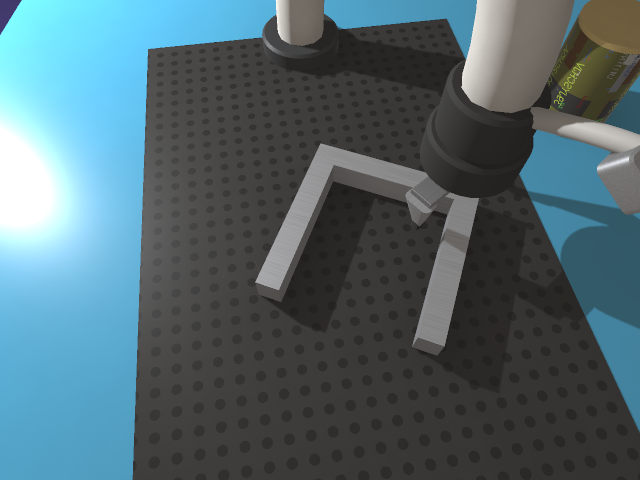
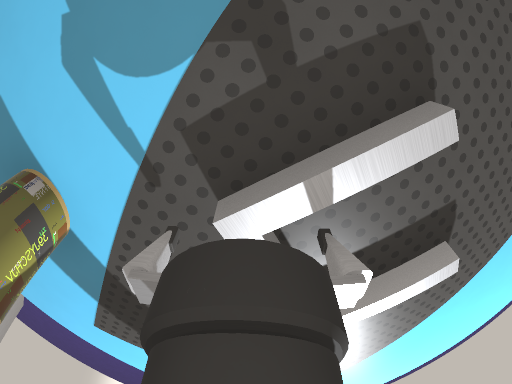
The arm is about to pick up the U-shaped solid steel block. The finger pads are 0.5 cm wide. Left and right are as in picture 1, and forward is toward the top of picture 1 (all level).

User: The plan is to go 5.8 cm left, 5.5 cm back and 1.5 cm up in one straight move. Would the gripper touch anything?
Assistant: Yes.
